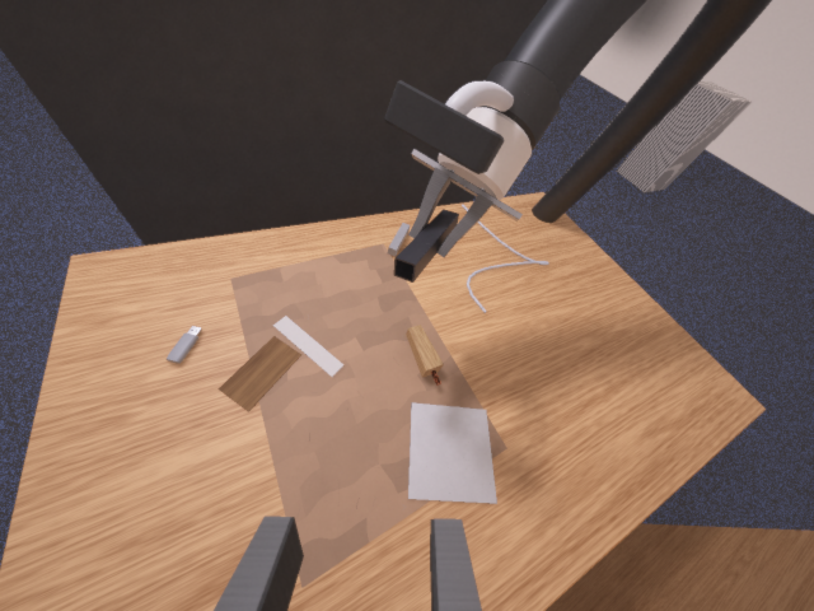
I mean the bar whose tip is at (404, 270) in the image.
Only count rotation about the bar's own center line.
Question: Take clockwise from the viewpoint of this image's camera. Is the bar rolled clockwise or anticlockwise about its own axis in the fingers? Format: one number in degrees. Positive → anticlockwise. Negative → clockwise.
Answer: 16.6
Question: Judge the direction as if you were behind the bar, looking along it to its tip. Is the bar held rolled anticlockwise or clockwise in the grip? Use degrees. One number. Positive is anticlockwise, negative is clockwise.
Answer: -16.6
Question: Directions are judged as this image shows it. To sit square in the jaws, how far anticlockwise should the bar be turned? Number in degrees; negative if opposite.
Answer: -16.6
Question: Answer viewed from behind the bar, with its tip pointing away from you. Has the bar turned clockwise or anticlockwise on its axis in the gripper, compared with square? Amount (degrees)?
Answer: 16.6° clockwise
